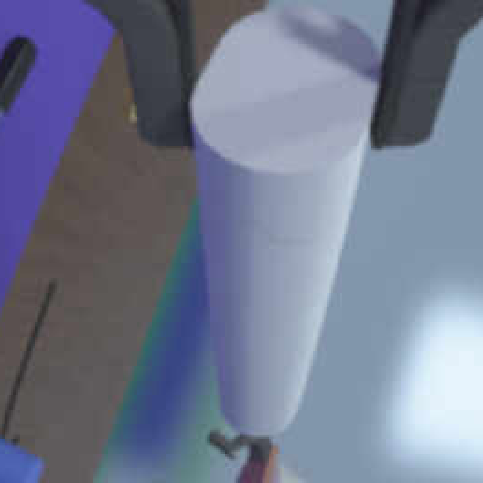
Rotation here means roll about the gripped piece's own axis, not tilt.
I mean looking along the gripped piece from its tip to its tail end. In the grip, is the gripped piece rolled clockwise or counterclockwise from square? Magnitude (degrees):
18° counterclockwise
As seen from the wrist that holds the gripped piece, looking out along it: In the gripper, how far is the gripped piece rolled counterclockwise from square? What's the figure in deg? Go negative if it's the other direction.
-18
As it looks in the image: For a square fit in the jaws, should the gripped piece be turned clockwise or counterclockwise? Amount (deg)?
18° counterclockwise
